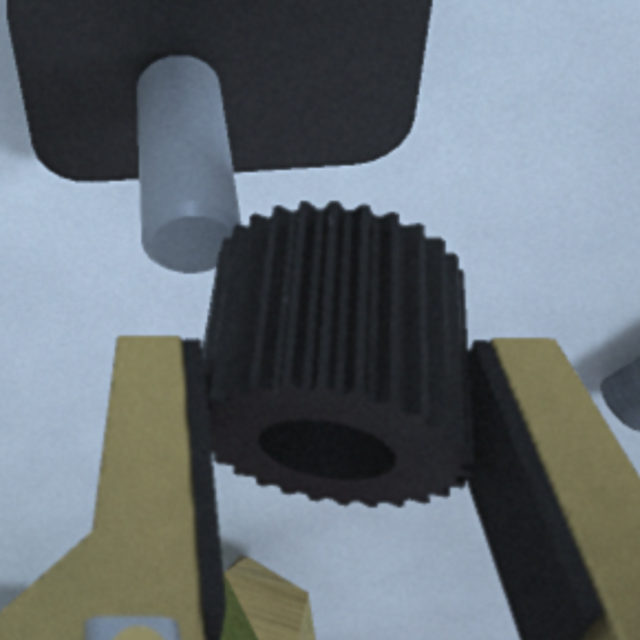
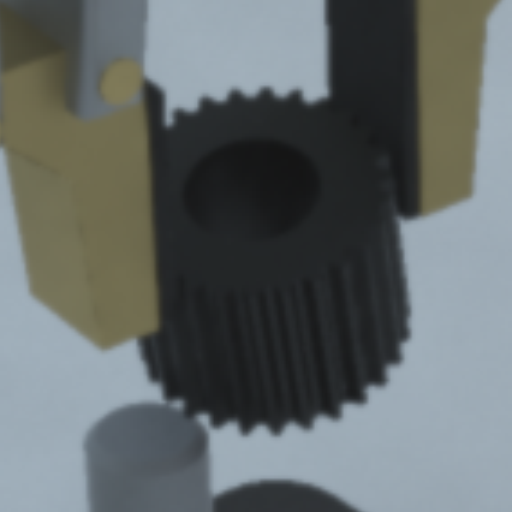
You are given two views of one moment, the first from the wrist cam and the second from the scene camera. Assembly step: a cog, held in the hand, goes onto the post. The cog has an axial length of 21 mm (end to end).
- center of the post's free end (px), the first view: (192, 245)
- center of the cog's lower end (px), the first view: (336, 274)
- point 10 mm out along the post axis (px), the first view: (198, 312)
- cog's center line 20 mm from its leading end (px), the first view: (326, 445)
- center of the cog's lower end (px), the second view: (275, 330)
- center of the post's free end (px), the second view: (145, 431)
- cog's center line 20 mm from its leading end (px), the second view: (252, 194)
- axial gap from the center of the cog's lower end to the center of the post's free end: 4.9 mm
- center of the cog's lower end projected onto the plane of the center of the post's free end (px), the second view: (276, 371)
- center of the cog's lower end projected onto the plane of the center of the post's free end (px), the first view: (328, 243)

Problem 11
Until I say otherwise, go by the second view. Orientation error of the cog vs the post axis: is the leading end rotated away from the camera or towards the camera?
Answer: away

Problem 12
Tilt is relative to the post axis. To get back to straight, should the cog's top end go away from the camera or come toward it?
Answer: Away

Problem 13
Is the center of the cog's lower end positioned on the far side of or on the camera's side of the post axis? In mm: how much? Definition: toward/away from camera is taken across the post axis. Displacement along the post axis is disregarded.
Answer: far side, 9.3 mm

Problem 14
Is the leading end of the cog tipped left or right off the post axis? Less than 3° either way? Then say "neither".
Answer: right

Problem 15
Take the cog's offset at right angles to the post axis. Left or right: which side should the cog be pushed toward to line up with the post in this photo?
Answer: left
